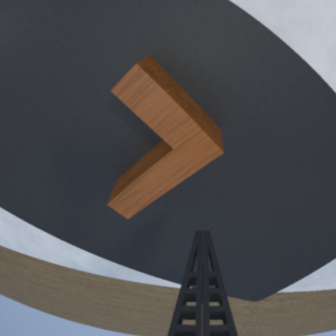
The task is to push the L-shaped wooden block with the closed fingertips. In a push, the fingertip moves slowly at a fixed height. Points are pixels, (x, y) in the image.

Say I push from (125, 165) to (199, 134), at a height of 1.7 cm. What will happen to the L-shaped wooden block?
It slides along with almost no turn.
